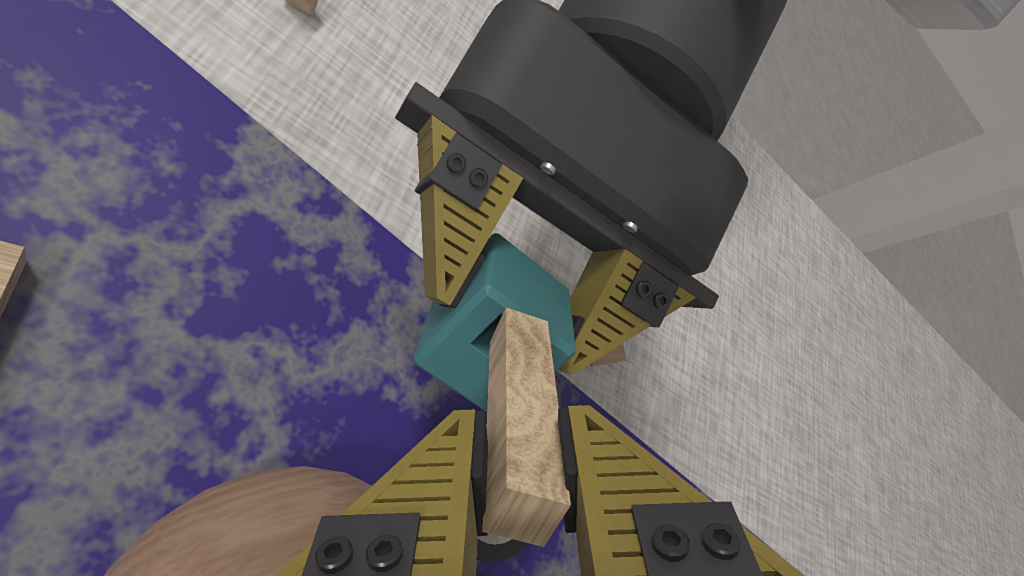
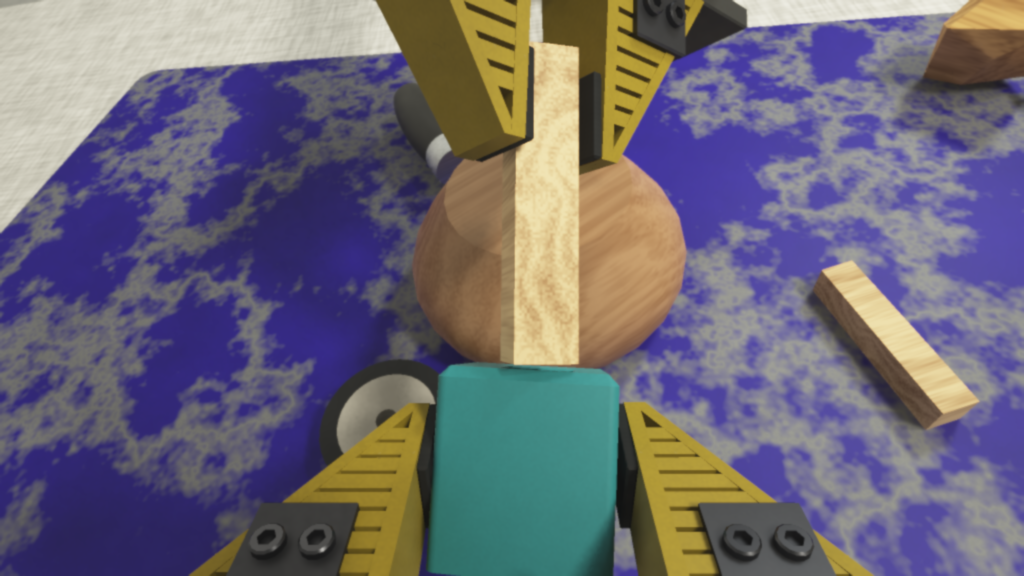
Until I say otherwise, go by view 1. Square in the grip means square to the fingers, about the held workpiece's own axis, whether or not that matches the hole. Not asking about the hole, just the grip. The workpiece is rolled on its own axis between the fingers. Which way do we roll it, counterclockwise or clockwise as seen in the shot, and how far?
Counterclockwise, 23.8°

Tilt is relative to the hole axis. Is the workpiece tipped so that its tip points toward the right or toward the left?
Its tip points toward the left.

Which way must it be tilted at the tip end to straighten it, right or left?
right

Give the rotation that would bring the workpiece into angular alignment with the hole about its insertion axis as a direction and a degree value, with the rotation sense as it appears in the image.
clockwise 18.8 deg

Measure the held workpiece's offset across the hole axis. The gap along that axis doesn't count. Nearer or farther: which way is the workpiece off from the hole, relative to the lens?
Nearer

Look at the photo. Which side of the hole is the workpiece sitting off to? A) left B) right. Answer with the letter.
B

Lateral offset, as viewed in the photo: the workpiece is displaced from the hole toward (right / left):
Right

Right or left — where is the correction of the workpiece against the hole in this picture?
Left
